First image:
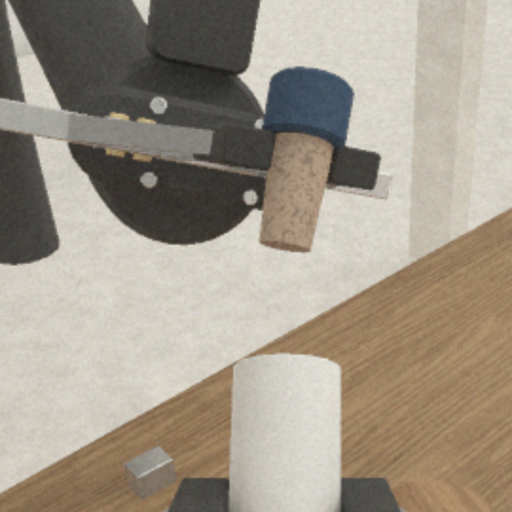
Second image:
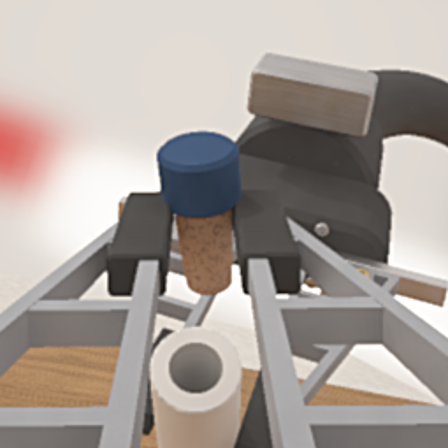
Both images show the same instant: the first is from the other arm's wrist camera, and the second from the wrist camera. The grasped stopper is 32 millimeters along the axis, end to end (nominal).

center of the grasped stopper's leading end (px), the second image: [209, 280]
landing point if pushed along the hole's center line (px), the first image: [282, 356]
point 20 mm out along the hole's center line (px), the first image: [288, 272]
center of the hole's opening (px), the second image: [195, 367]

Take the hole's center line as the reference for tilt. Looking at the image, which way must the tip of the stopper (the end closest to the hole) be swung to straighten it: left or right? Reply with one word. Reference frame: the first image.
right
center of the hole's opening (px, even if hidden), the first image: [286, 367]
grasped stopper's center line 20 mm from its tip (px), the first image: [302, 145]
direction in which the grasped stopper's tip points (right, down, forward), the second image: [0.09, 0.93, 0.36]
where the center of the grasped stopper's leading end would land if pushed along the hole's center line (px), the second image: [210, 337]

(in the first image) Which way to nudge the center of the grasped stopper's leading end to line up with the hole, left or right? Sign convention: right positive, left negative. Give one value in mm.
0.9

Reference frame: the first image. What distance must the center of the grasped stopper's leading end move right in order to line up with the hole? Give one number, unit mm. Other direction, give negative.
0.9
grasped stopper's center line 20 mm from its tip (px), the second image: [202, 200]

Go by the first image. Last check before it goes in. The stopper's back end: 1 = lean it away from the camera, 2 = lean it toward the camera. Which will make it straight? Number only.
1

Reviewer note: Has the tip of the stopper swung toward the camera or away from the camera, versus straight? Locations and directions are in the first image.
The tip has swung 14° away from the camera.
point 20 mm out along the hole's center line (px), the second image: [194, 316]

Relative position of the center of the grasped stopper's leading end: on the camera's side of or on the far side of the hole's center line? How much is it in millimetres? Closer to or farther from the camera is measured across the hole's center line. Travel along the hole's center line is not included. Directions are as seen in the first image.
8.2 mm to the camera's side

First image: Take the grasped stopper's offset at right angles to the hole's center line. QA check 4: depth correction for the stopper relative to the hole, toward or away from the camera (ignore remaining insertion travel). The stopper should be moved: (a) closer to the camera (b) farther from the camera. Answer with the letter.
b
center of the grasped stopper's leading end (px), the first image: [284, 246]

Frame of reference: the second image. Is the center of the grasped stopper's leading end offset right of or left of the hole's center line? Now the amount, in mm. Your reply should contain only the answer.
3.5 mm right

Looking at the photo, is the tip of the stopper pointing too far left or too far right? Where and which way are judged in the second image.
It's pointing too far right.

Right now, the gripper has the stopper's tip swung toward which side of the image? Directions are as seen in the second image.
Right
